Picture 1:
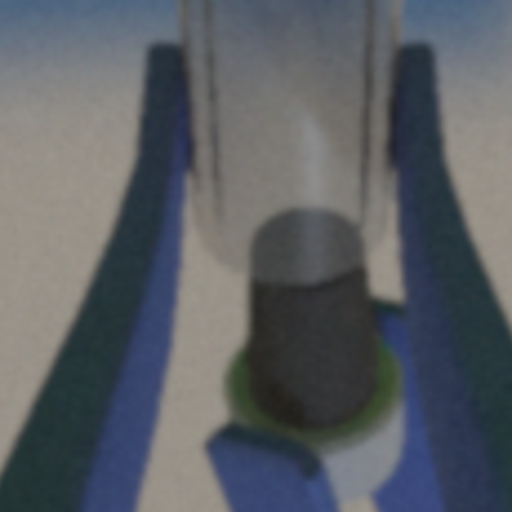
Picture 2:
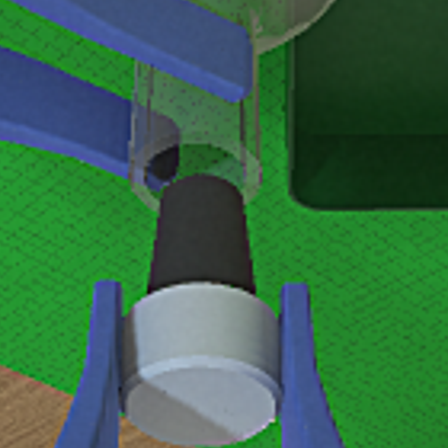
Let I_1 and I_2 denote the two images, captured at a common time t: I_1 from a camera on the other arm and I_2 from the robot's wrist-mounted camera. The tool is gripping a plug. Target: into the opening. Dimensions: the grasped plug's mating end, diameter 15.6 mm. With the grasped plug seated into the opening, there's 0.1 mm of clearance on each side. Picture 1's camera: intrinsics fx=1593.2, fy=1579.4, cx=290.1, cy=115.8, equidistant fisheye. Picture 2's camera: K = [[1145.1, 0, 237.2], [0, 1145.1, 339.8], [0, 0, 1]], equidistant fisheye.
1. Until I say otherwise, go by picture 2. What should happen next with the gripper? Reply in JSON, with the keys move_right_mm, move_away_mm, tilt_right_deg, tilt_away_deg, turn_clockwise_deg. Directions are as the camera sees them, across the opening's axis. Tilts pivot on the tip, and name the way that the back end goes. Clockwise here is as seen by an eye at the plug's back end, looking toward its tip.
{"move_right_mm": -1.1, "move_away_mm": 1.4, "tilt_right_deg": 0, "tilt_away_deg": 2, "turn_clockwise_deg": 0}
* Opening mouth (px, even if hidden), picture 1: x=291, y=210
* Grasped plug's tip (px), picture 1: x=307, y=248
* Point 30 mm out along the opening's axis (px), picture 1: x=292, y=377
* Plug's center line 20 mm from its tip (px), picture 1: x=312, y=360
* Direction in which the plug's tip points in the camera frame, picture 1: [-0.04, -0.73, -0.68]
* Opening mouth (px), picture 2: x=195, y=178
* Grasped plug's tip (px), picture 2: x=201, y=203
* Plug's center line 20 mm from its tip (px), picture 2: x=201, y=307
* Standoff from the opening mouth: 6 mm
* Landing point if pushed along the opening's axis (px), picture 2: x=202, y=172
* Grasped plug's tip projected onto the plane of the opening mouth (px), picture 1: x=307, y=209

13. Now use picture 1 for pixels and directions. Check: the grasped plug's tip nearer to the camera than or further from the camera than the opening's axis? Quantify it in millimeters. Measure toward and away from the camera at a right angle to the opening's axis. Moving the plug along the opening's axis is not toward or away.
0 mm

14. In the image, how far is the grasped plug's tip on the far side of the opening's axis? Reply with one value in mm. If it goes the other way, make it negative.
0
